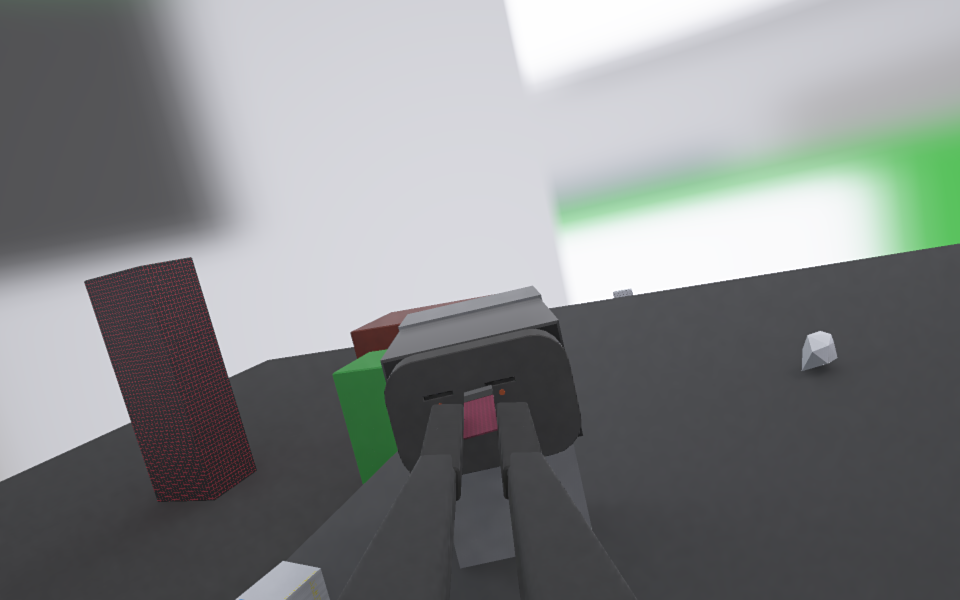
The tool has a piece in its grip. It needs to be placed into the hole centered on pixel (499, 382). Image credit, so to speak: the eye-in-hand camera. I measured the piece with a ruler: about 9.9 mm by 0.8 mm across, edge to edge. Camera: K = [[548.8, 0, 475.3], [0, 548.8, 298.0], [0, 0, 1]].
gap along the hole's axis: 5 mm
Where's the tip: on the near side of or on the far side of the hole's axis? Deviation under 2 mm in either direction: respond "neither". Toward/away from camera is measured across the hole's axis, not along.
neither
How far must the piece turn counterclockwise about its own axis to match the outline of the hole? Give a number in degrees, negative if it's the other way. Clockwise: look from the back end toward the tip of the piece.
-3
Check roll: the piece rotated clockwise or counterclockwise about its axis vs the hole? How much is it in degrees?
3° counterclockwise
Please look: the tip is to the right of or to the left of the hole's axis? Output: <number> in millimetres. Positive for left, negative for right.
8
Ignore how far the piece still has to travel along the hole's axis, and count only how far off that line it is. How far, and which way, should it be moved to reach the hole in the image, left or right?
8 mm right
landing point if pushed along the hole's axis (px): (477, 385)
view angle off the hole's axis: 17°
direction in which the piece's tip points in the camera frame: [-0.02, -0.15, 0.99]
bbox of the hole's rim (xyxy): [485, 377, 514, 387]
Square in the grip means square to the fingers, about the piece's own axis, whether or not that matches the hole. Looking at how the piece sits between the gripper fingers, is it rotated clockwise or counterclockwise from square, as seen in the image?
Counterclockwise
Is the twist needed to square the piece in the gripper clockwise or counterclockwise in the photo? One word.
clockwise
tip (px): (478, 389)
